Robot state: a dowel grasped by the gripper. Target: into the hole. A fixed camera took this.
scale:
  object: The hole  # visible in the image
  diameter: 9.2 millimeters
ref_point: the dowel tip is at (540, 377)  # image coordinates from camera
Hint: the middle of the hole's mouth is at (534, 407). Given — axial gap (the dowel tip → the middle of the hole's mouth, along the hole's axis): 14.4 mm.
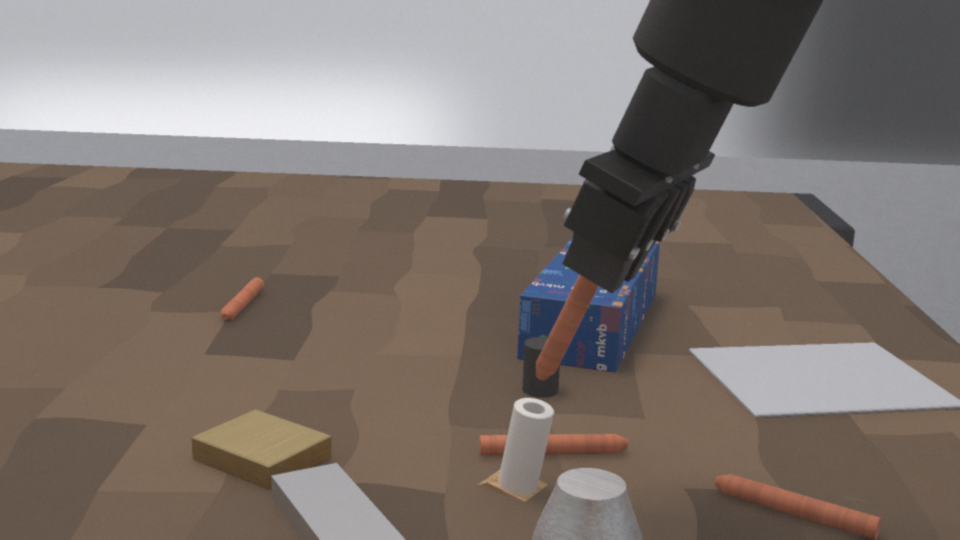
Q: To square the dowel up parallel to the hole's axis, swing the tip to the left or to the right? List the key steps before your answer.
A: Tip at (540, 377)
30 mm back along its center line: (572, 314)
If it were straight, that would be at (555, 307)
The difference has a component of 17.2 px to the right
At about 2.63 px/mm, that's 17.2 / 2.63 = 6.5 mm
Its tail end leans asin(6.5 / 30) = 13° that way, so its tip points to the left
So: Right
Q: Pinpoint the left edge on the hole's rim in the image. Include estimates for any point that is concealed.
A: (523, 405)
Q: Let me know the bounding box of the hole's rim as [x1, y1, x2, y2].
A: [523, 401, 545, 413]
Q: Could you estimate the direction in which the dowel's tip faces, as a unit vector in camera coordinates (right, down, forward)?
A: [-0.38, 0.84, 0.40]
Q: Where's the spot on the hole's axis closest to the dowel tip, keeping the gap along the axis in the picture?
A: (541, 375)
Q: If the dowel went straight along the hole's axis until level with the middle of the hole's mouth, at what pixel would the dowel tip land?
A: (533, 409)
